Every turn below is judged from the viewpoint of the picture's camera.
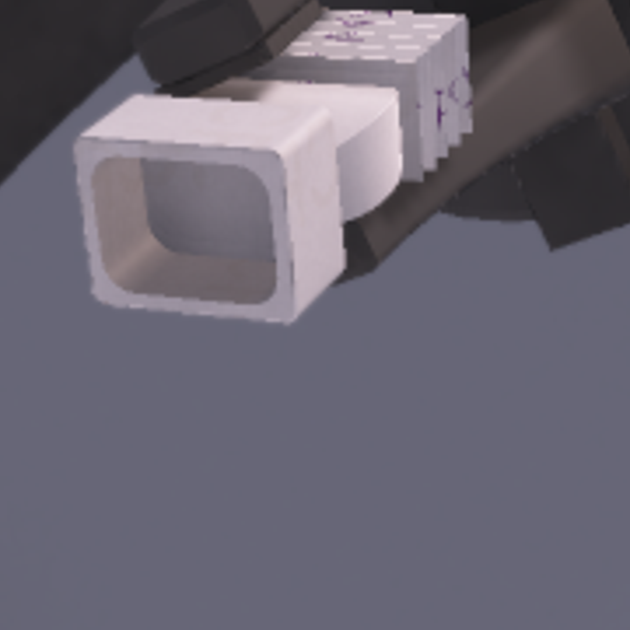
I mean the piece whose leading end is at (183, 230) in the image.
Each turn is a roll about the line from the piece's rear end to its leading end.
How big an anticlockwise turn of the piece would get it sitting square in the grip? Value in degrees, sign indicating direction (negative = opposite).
+23.1
